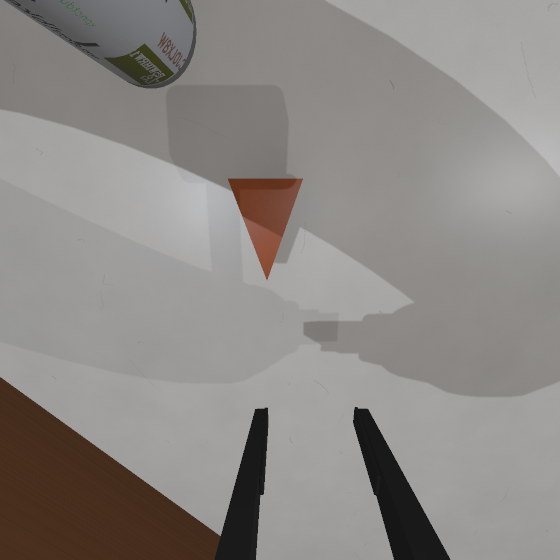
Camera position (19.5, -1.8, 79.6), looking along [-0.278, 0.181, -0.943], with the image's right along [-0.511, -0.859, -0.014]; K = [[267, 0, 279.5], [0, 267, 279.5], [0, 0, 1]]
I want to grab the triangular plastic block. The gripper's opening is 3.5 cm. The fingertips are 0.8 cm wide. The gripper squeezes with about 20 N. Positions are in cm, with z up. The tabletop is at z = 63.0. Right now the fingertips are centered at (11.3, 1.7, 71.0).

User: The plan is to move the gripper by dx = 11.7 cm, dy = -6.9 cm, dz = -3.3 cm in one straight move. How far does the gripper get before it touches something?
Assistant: All the way
